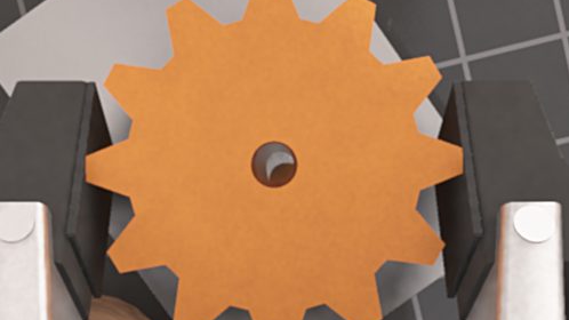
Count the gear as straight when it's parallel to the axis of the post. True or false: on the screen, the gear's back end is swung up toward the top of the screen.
True
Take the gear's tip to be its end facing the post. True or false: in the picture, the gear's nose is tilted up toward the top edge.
False
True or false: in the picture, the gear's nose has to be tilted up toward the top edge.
True
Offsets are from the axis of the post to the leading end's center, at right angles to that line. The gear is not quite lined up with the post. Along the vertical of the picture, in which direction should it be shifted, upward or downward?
Downward
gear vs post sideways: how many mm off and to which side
2 mm, left
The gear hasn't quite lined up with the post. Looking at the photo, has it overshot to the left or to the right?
It has overshot to the left.
